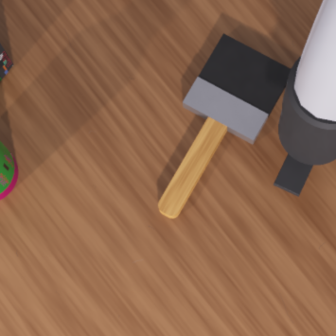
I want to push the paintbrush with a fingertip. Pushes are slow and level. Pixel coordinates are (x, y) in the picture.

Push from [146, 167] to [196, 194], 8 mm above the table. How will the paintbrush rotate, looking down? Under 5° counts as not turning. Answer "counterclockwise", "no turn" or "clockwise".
counterclockwise
